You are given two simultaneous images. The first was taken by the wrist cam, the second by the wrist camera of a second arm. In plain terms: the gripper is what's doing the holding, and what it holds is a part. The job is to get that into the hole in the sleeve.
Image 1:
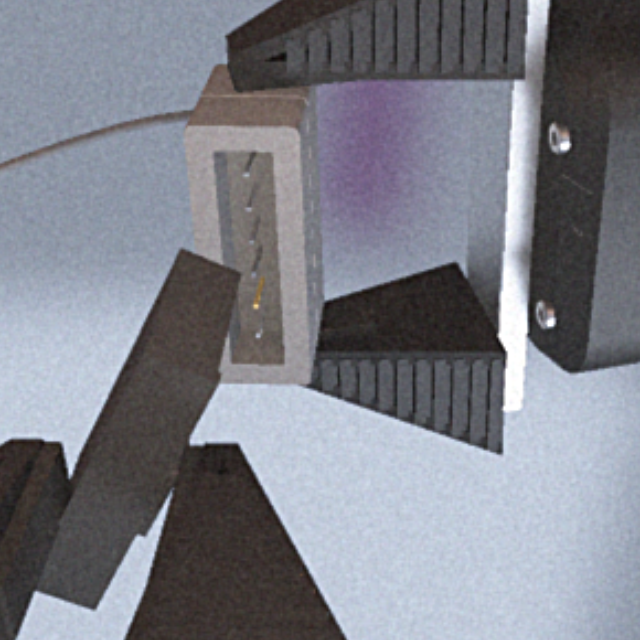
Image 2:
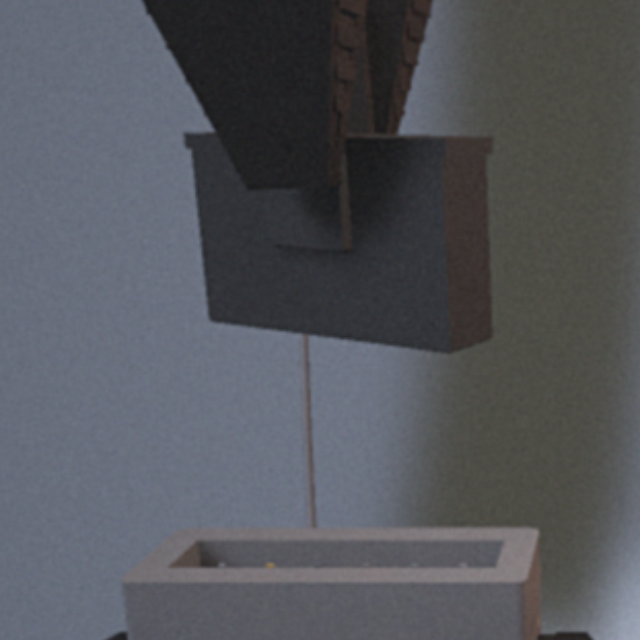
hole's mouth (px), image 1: [250, 263]
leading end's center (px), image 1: [157, 366]
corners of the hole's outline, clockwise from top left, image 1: [212, 150], [272, 151], [285, 365], [231, 364]
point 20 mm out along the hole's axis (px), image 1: [229, 338]
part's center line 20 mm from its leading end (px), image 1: [125, 467]
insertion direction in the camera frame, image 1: [0.01, -0.48, 0.88]
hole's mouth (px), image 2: [341, 553]
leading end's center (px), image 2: [345, 330]
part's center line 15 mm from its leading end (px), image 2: [337, 211]
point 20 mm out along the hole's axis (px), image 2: [330, 397]
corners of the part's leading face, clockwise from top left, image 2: [209, 322], [258, 311], [492, 340], [450, 354]
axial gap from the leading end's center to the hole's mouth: 26.5 mm
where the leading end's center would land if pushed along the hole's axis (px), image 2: [358, 527]
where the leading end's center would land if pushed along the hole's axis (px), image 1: [194, 263]

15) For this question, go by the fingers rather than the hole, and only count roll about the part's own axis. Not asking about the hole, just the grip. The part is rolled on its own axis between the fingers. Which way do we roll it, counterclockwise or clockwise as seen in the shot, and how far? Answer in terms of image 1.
Counterclockwise, 27°

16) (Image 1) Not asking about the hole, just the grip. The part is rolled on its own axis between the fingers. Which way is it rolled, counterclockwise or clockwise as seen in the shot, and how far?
Clockwise, 27°

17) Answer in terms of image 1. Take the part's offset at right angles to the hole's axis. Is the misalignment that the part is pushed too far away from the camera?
Yes

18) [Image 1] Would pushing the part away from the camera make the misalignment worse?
Yes

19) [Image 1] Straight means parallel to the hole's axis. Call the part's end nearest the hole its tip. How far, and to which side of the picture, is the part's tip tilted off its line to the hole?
2° to the left

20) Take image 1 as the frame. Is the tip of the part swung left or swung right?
It's swung left.

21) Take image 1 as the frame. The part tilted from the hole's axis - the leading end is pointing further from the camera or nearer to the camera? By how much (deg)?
further, 1°

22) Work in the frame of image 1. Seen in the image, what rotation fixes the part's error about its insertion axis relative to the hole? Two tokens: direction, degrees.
anticlockwise 27

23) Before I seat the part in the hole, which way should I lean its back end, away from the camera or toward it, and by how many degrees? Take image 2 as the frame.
Away from the camera, by 2 degrees.

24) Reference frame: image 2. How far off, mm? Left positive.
-2.3 mm
